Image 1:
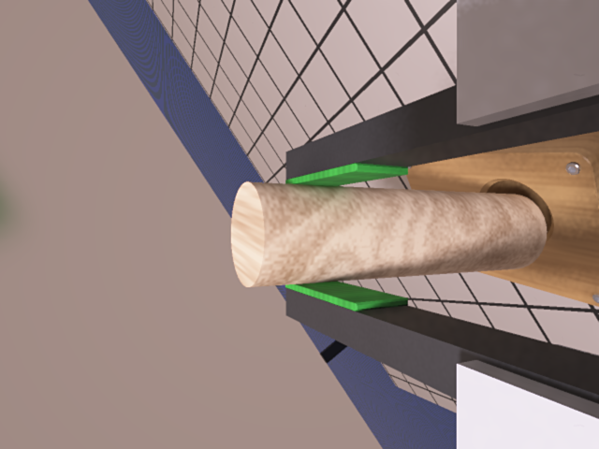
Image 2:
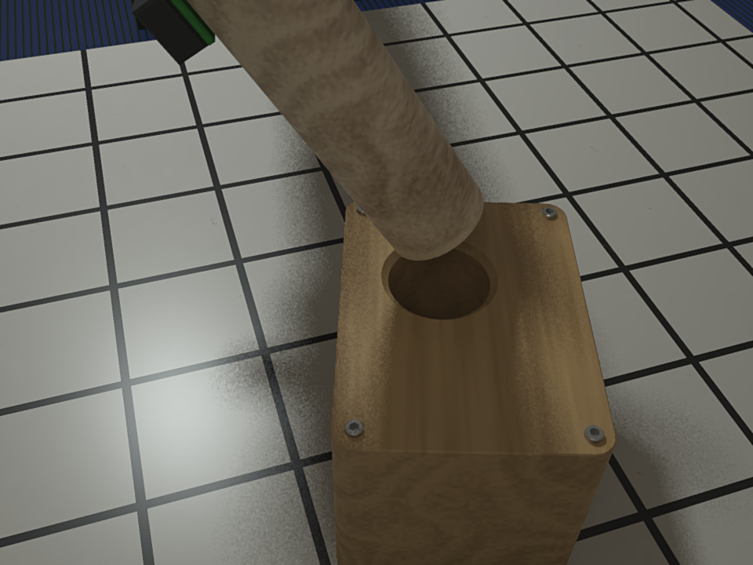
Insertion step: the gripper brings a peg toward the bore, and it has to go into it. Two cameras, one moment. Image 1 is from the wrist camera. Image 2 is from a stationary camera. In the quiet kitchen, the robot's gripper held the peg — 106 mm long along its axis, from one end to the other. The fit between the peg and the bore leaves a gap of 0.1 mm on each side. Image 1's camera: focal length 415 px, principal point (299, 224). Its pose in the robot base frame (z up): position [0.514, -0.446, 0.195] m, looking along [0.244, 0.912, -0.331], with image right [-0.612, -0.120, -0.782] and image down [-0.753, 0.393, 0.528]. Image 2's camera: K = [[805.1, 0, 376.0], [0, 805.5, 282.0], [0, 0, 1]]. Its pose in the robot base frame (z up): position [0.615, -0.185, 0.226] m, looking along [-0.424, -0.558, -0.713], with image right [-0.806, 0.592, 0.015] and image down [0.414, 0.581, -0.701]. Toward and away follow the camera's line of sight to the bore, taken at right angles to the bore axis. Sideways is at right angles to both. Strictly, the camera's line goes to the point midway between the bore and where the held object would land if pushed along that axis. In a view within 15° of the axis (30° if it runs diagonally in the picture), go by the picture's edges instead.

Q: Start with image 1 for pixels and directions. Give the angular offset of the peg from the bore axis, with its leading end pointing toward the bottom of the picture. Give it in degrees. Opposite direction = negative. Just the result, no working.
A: 25

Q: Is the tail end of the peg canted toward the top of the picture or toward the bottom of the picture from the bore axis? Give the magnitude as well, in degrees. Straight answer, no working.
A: Up, 25°

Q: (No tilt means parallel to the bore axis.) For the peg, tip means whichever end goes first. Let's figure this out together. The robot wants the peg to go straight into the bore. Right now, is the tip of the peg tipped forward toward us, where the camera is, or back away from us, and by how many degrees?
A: Back away from us, 21 degrees.

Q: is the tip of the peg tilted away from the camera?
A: yes

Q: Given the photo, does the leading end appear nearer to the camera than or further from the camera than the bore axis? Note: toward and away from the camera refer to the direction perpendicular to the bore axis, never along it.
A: Nearer

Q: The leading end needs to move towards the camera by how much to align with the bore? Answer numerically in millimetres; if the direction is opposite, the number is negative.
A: -7.4

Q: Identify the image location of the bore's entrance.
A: (513, 213)

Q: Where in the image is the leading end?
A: (510, 231)

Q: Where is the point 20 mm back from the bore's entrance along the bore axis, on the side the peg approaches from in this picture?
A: (482, 239)

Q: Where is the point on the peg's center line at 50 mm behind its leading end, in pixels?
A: (407, 232)

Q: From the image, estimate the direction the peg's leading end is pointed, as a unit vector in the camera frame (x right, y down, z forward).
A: [0.90, 0.00, 0.43]

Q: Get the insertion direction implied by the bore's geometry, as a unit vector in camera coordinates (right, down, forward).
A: [0.78, -0.53, 0.33]

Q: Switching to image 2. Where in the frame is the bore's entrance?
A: (439, 276)

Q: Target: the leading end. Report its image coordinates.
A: (436, 218)

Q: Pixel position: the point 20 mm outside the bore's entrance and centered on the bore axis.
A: (444, 222)

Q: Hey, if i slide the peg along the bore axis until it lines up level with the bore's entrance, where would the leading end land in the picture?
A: (433, 255)

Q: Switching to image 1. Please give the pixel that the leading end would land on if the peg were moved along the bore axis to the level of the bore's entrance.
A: (532, 212)
